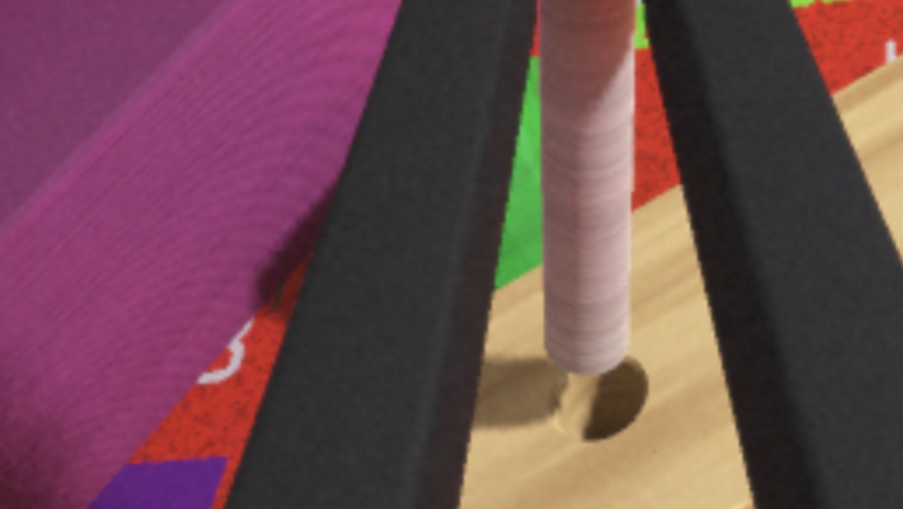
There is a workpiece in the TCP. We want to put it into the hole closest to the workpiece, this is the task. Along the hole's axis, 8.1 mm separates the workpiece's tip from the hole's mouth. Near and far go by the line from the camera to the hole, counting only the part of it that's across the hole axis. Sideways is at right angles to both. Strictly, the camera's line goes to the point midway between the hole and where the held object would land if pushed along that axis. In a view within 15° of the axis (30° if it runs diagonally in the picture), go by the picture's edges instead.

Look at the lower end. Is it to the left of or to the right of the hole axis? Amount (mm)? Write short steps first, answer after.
Lower end at [586, 341], hole at [598, 396]
Gap along the axis ≈ 8.1 mm
Pushed straight in, it lands at [610, 387]
Its miss has a component of 14.8 px to the right
Scale that way ≈ 9.41 px/mm
Offset = 14.8 / 9.41 = 1.6 mm
Answer: 1.6 mm right

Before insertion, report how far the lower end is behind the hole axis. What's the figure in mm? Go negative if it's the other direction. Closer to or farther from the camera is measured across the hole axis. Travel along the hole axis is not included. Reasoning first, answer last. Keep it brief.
Lower end at [586, 341], hole at [598, 396]
Gap along the axis ≈ 8.1 mm
Pushed straight in, it lands at [610, 387]
Its miss has a component of 1.3 px away from the viewer
Scale that way ≈ 7.37 px/mm
Offset = 1.3 / 7.37 = 0.2 mm
Answer: +0.2

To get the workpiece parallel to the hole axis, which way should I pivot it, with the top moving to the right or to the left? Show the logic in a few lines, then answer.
Lower end at [586, 341]
30 mm back along its center line: [586, 131]
If it were straight, that would be at [485, 147]
The difference has a component of 96.4 px to the right
At about 10.5 px/mm, that's 96.4 / 10.5 = 9.2 mm
Its top leans asin(9.2 / 30) = 18° that way, so its lower end points to the left
Answer: Left

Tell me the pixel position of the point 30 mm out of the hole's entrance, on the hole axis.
[500, 211]

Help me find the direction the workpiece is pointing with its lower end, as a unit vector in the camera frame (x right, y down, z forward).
[0.01, 0.83, 0.56]

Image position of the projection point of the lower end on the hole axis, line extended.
[573, 349]
